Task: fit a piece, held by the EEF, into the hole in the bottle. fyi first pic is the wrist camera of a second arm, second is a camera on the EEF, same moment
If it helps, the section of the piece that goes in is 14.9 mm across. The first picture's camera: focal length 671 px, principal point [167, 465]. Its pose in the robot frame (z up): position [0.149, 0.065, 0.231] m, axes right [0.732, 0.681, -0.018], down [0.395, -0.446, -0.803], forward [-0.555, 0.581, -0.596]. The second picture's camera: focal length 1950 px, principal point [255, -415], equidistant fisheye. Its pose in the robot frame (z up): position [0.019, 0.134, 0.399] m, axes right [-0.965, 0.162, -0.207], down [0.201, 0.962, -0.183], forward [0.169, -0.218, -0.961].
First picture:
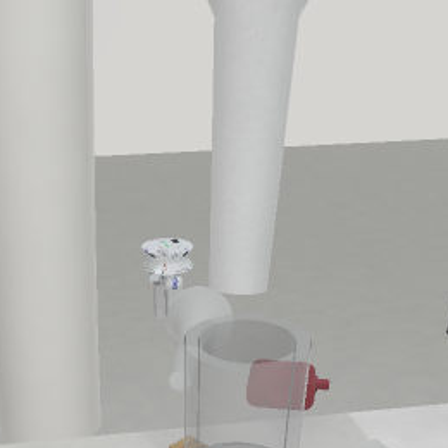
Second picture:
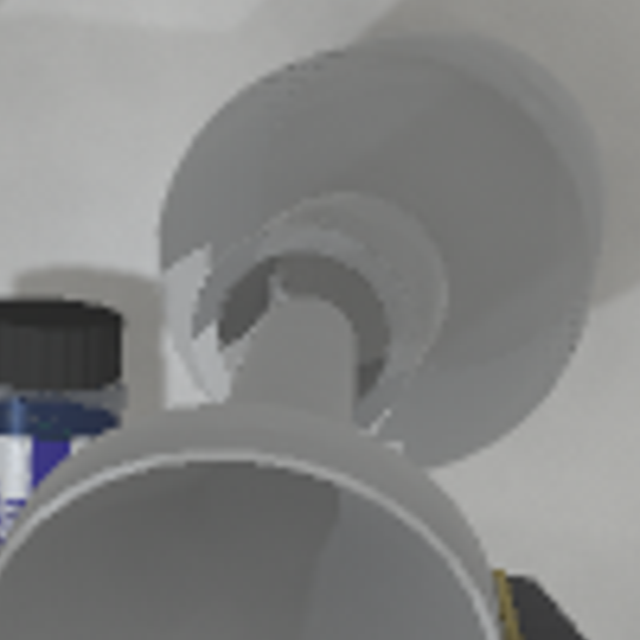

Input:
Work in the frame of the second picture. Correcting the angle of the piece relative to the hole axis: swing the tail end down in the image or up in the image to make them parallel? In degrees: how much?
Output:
8° up

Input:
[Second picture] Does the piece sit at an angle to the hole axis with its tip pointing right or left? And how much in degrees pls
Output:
7° left

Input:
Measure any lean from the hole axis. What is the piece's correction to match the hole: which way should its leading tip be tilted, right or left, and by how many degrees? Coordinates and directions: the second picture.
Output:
Right, 7 degrees

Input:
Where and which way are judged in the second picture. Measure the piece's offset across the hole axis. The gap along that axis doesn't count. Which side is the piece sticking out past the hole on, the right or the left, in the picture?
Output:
right

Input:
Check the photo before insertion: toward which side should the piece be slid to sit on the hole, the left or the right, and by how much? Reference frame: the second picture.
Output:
The left, 2 mm

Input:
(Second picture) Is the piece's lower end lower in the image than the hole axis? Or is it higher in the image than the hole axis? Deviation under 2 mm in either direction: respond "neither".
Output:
neither

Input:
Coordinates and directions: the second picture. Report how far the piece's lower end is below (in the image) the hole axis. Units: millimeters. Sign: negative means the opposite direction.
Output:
-1
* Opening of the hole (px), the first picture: [247, 340]
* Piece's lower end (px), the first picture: [237, 288]
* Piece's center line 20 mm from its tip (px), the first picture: [245, 184]
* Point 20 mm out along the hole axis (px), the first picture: [252, 248]
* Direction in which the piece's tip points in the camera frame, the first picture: [-0.02, 0.90, 0.44]
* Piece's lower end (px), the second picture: [303, 344]
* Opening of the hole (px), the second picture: [302, 336]
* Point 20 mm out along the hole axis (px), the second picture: [269, 370]
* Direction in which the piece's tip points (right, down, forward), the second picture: [0.09, 0.05, 0.99]
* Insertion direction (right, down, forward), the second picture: [0.21, 0.18, 0.96]
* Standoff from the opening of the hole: 11 mm
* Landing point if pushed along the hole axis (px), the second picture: [320, 325]
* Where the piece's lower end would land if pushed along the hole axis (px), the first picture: [235, 338]
